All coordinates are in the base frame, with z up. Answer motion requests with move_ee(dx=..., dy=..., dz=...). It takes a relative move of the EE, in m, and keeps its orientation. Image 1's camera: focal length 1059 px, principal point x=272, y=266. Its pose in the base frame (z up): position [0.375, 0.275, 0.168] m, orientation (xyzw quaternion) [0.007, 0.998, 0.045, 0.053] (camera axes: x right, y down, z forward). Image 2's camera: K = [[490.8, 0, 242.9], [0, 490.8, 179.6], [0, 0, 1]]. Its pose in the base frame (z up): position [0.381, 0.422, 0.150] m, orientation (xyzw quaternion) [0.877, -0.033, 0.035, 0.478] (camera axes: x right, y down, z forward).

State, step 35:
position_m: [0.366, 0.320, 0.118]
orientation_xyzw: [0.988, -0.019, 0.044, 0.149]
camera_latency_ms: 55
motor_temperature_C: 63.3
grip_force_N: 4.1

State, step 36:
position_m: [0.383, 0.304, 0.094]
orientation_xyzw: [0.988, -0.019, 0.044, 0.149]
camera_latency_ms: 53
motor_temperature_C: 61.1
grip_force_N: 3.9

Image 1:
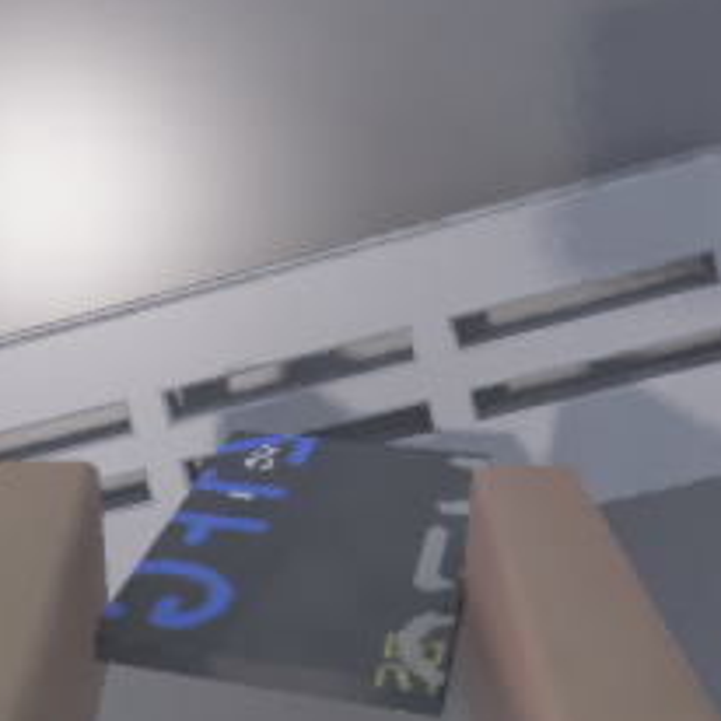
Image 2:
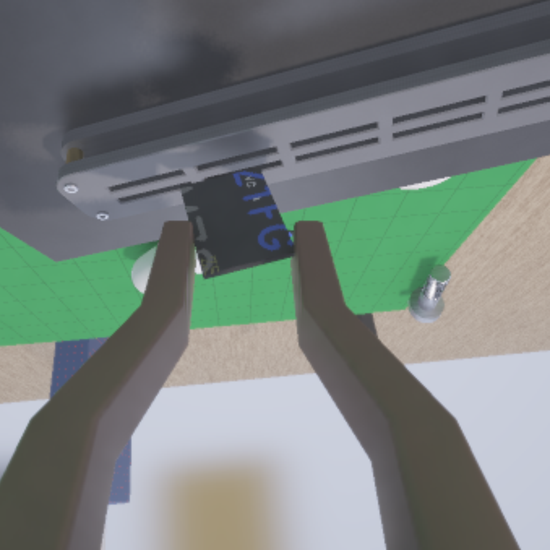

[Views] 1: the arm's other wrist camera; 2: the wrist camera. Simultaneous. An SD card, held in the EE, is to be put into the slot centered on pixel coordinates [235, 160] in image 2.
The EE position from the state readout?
[0.383, 0.304, 0.094]
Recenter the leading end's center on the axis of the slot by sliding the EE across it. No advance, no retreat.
move_ee(dx=0.005, dy=0.001, dz=0.000)
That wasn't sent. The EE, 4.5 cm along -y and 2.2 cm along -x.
move_ee(dx=-0.022, dy=-0.045, dz=0.000)
